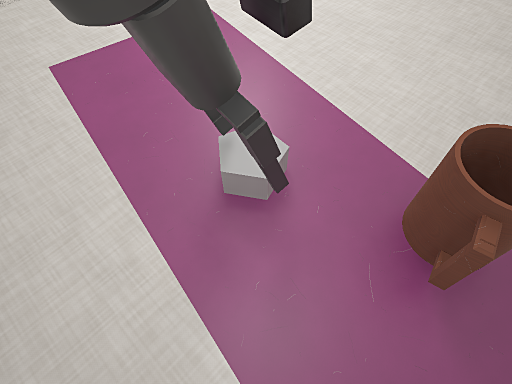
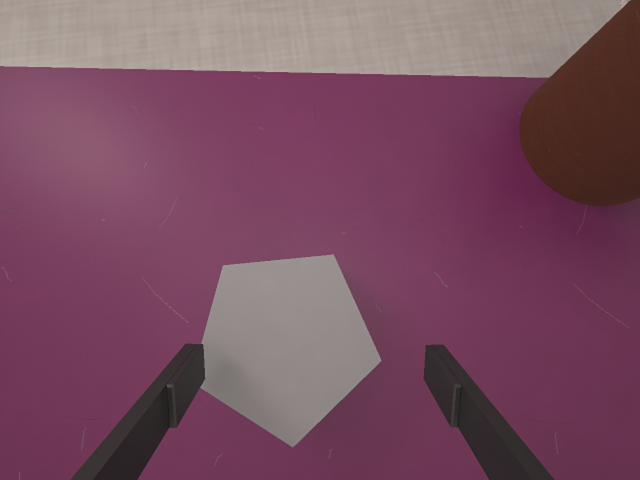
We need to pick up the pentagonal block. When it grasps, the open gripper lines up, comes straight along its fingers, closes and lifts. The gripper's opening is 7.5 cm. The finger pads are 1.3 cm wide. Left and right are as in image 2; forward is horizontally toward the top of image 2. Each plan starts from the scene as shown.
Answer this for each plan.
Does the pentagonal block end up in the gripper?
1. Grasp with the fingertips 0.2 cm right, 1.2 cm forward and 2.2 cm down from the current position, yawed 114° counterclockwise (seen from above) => Yes.
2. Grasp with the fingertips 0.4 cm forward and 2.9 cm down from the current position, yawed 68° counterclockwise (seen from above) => Yes.
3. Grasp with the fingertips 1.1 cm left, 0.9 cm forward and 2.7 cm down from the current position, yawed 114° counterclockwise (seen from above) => Yes.
